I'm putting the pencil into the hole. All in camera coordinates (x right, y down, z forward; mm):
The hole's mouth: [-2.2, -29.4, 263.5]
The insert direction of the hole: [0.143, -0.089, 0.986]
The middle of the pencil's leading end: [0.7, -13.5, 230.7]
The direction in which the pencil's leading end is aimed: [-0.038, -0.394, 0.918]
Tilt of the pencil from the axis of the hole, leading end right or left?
left
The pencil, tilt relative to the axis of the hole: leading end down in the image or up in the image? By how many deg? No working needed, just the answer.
18.1° up
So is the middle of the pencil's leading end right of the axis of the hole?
yes
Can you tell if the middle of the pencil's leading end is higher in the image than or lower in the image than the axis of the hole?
lower
